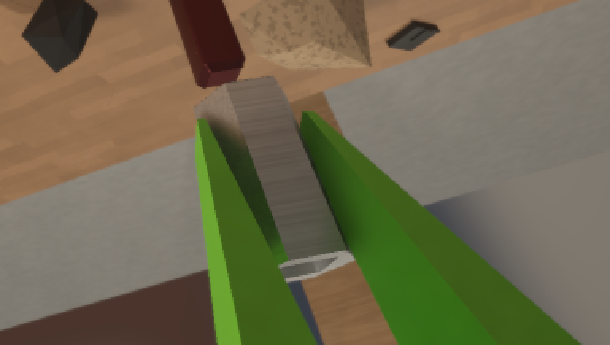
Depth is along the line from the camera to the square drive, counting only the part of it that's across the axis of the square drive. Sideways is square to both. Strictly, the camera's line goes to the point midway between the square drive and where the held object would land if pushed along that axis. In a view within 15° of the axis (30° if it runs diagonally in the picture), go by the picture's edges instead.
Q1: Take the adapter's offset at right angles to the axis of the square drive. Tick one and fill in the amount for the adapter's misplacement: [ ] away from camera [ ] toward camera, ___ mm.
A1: Toward camera, 8.7 mm

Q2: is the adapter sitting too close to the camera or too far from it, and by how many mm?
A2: too close to the camera, 8.7 mm

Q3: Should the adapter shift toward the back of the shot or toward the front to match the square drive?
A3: Toward the back

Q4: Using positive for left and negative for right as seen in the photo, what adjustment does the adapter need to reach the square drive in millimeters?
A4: +2.1 mm
